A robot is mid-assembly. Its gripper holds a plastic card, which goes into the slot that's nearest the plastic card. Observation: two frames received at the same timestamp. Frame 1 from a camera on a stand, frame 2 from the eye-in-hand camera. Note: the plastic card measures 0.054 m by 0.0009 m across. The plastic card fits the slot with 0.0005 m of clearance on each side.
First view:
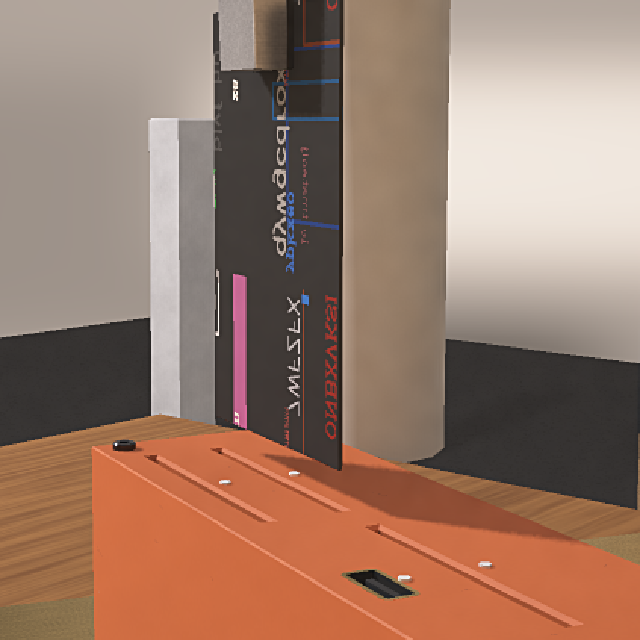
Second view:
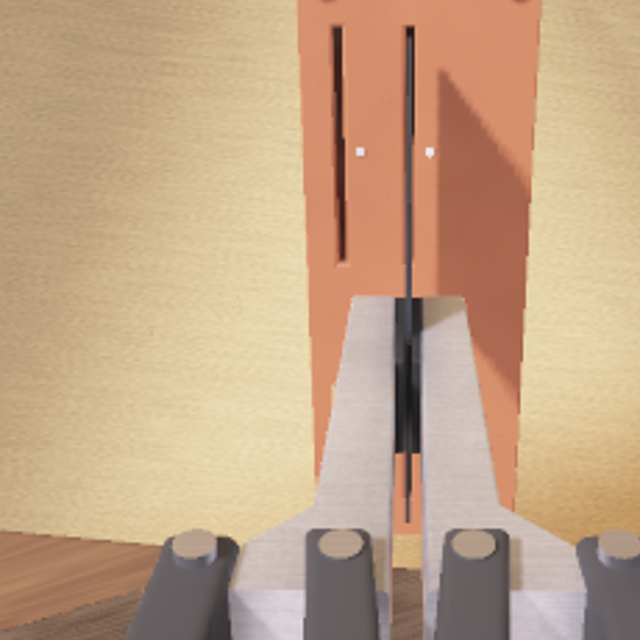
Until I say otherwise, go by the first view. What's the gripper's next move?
It's lined up and straight, so slide it straight in.
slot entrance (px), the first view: [274, 477]
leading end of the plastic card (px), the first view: [273, 441]
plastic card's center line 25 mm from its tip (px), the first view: [273, 317]
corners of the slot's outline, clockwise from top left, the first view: [214, 449], [222, 448], [345, 509], [336, 510]
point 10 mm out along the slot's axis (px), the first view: [274, 427]
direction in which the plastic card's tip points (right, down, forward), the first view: [0.00, 0.99, 0.11]
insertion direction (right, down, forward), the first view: [0.00, 0.99, 0.11]
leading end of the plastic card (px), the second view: [409, 161]
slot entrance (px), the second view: [409, 151]
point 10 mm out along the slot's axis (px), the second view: [409, 168]
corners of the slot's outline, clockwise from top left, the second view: [405, 30], [414, 30], [413, 262], [405, 262]
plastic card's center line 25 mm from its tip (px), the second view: [409, 208]
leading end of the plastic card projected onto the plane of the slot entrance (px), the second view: [409, 149]
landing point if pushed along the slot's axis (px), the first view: [273, 476]
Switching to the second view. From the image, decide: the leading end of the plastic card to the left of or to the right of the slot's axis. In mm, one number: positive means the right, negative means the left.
0.0
